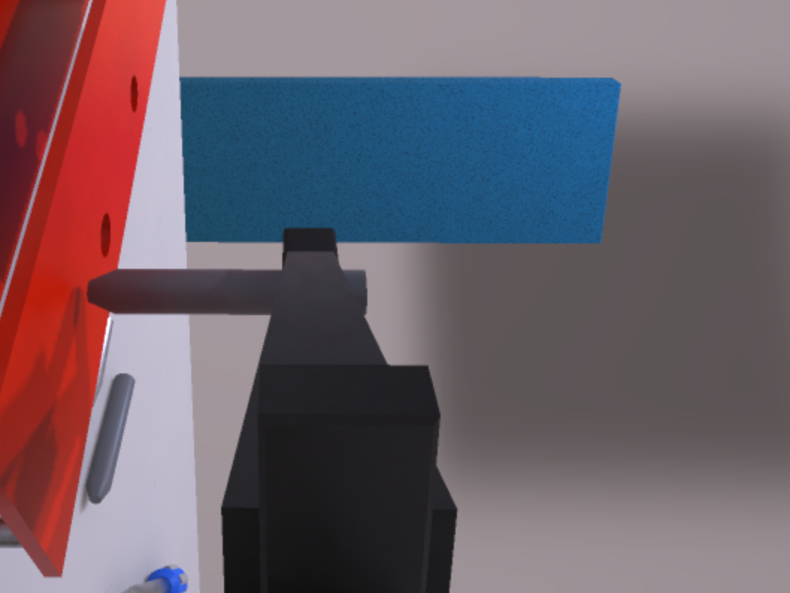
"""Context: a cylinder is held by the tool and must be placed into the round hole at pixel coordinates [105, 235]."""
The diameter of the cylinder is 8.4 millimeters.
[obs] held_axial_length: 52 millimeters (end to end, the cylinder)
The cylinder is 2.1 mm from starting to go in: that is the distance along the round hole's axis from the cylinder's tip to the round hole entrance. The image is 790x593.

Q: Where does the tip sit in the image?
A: (89, 291)

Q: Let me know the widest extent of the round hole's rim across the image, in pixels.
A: 45 px

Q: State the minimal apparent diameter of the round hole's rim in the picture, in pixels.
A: 10 px

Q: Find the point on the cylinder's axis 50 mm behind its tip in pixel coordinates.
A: (354, 292)

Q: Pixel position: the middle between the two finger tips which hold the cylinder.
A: (308, 277)

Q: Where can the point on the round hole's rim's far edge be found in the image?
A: (110, 236)

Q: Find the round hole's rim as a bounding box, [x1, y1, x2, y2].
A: [100, 212, 110, 257]

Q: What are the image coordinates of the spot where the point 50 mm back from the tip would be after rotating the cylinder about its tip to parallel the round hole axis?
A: (354, 292)

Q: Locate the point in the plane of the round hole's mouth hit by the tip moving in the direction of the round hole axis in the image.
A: (78, 291)

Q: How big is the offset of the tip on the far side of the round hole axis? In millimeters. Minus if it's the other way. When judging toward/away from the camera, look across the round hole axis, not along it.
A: -21

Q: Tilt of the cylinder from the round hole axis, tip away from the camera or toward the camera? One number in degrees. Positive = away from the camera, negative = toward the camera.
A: 0
